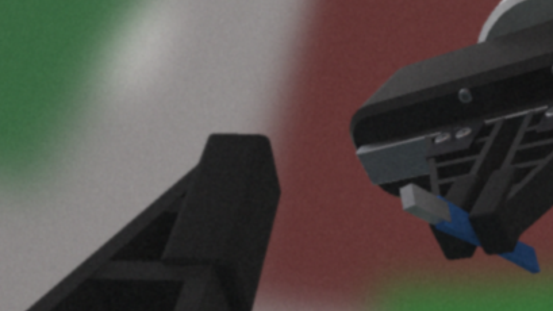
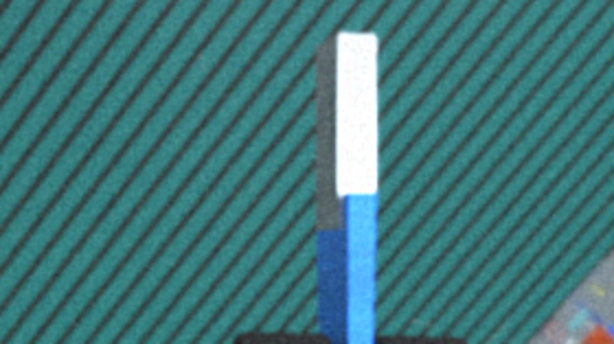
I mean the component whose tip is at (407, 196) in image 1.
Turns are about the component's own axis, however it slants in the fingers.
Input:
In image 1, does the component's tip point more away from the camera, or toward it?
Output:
toward

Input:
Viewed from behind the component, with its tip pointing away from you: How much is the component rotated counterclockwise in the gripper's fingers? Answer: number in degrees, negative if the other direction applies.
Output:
-13

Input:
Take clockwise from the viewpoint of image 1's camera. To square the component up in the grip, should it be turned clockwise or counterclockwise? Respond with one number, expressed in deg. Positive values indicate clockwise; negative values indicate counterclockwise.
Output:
13
